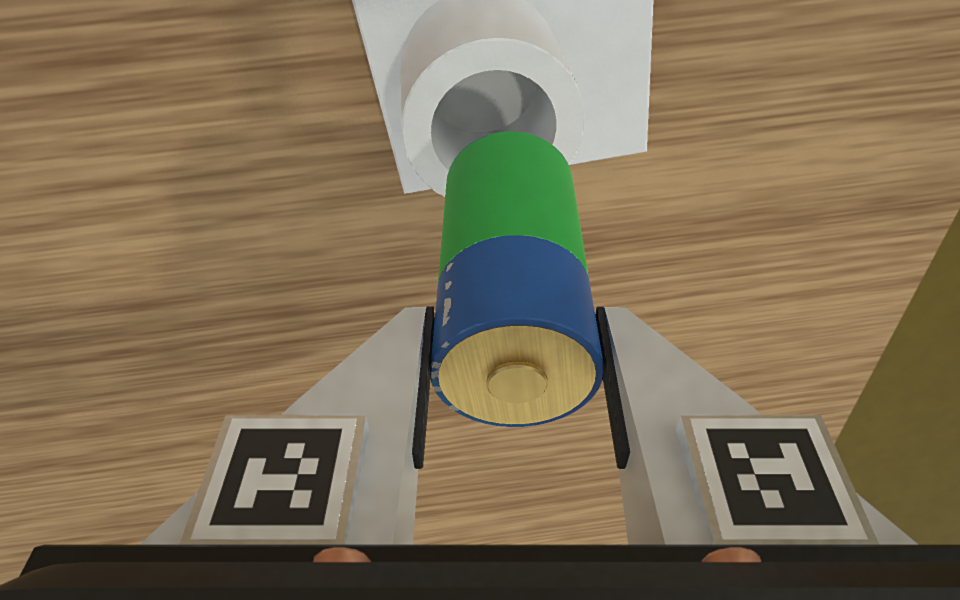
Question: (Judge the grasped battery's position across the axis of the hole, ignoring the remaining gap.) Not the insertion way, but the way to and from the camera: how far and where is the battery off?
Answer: 2 mm too far from the camera
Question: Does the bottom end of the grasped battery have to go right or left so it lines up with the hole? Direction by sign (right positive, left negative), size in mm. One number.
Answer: 0
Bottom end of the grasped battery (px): x=509, y=187
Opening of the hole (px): x=494, y=131
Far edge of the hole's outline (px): x=506, y=183
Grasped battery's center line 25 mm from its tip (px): x=512, y=267
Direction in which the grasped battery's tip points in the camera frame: [0.00, -0.70, 0.71]
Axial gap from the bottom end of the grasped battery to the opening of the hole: 20 mm
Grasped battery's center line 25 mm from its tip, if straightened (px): x=527, y=264
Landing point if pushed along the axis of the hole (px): x=498, y=139
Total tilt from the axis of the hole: 6.3 degrees
